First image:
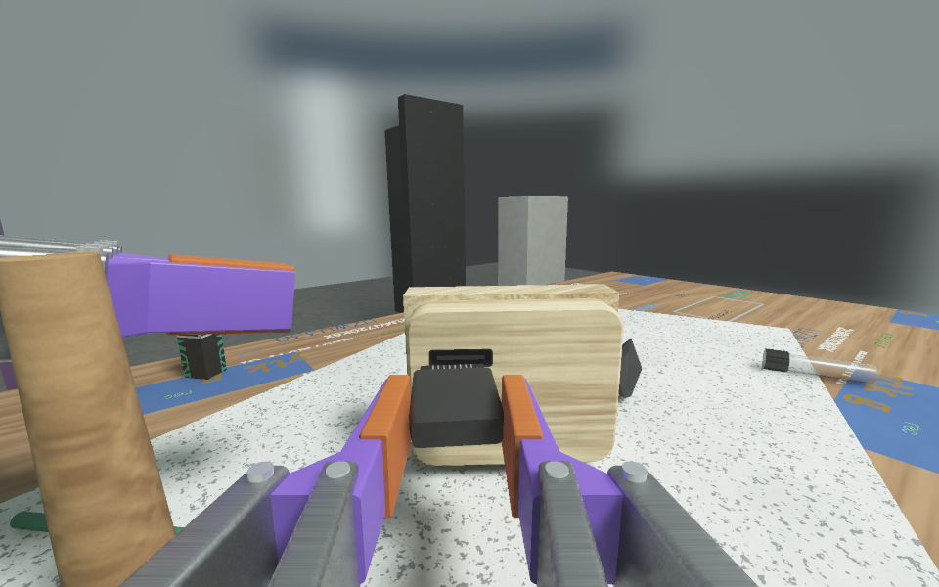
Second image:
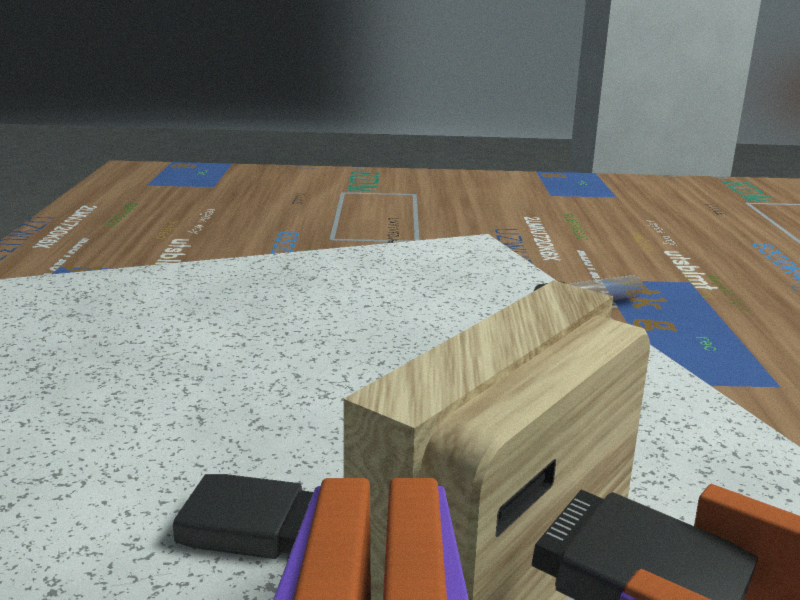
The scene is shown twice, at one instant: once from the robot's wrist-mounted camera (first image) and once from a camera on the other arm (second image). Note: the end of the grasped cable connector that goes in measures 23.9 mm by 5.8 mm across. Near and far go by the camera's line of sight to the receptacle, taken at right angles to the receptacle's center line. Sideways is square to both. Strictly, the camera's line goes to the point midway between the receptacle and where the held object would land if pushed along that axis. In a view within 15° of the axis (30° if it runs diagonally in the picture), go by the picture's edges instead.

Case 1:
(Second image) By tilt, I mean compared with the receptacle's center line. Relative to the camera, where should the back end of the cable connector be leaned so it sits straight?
Toward the camera
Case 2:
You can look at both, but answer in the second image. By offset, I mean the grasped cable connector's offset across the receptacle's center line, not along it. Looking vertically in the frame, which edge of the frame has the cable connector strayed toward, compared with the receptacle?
The bottom edge
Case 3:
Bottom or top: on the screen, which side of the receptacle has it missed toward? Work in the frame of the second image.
bottom
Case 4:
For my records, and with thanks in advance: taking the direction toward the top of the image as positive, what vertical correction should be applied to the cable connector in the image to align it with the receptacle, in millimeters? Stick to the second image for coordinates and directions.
+3 mm
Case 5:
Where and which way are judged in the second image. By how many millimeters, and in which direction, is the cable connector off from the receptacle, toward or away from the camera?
2 mm toward the camera
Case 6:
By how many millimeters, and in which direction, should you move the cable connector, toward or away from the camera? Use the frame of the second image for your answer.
2 mm away from the camera
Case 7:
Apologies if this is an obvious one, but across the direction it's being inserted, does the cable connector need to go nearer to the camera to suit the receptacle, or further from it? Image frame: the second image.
further
